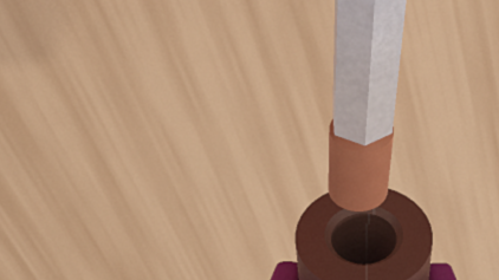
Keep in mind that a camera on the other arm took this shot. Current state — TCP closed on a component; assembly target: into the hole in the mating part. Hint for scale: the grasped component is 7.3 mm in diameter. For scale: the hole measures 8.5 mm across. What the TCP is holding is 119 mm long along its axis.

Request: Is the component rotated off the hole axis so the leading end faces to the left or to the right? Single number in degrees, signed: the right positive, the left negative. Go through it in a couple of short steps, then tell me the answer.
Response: Leading end at x=357, y=194
20 mm back along its center line: x=365, y=64
If it were straight, that would be at x=357, y=60
The difference has a component of 8.4 px to the right
At about 9.71 px/mm, that's 8.4 / 9.71 = 0.9 mm
Its back end leans asin(0.9 / 20) = 3° that way, so its leading end points to the left
=> -3
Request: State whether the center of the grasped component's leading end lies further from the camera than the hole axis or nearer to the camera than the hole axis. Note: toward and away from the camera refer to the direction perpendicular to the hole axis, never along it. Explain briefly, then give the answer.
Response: Leading end at x=357, y=194, hole at x=363, y=233
Gap along the axis ≈ 5.5 mm
Pushed straight in, it lands at x=357, y=223
Its miss has a component of 10.4 px further from the camera
Scale that way ≈ 5.95 px/mm
Offset = 10.4 / 5.95 = 1.7 mm
=> Further
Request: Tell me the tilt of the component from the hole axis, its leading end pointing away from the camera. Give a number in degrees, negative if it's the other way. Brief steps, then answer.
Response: If it were straight, the component would be seen about 43° from end-on
It's seen about 42° from end-on
Its back end leans 43 - 42 = 1° nearer to the camera, so its leading end points further from the camera
=> 1
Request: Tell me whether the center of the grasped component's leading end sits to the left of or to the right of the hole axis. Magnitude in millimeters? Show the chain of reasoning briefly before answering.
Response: Leading end at x=357, y=194, hole at x=363, y=233
Gap along the axis ≈ 5.5 mm
Pushed straight in, it lands at x=357, y=223
Its miss has a component of 6.2 px to the left
Scale that way ≈ 7.79 px/mm
Offset = 6.2 / 7.79 = 0.8 mm
=> 0.8 mm left
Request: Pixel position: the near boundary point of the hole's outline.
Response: x=363, y=260
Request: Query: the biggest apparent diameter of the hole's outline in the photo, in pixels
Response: 66
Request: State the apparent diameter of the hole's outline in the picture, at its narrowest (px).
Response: 51
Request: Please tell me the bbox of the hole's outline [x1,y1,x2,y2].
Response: [330, 209, 396, 260]
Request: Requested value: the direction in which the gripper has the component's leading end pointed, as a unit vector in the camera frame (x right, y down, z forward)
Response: [-0.04, 0.71, 0.70]
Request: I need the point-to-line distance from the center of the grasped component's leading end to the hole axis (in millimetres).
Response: 1.9
